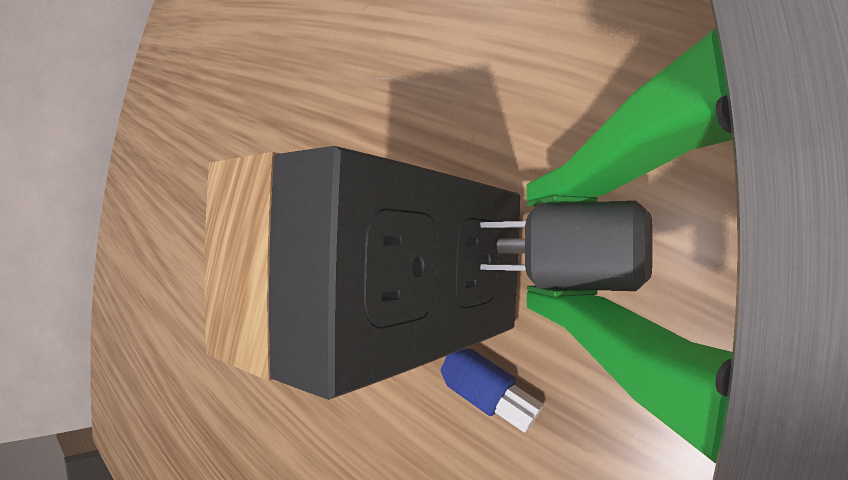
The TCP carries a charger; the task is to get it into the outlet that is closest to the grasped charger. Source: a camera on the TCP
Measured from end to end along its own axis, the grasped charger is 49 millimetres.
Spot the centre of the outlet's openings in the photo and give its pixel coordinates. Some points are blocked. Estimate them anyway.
x=479, y=262
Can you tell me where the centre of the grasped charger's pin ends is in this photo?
x=491, y=245
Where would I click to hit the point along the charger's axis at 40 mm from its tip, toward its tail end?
x=617, y=245
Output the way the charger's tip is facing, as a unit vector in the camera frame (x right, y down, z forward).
[-0.84, 0.00, 0.54]
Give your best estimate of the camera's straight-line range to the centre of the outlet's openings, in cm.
14.4 cm
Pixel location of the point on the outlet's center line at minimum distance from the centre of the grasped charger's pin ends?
x=485, y=262
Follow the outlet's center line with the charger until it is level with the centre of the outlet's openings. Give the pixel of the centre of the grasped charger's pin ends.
x=485, y=245
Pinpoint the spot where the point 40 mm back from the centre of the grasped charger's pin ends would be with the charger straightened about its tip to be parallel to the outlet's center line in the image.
x=616, y=252
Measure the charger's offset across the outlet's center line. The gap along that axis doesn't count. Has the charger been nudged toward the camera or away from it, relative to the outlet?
Away from it
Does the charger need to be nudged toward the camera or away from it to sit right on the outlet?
Toward it
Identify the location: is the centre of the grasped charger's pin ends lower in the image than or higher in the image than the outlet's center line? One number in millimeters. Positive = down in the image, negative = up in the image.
-5.4
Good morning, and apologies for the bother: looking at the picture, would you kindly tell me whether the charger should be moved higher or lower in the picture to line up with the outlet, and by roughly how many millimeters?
Lower, by 5.4 mm
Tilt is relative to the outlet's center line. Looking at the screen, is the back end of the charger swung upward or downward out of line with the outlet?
upward
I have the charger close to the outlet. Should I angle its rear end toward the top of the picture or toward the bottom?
Bottom
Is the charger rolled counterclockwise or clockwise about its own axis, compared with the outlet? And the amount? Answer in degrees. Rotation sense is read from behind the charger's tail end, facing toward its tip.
0.0°
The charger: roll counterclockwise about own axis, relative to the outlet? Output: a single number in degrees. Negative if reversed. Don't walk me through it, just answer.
0.0
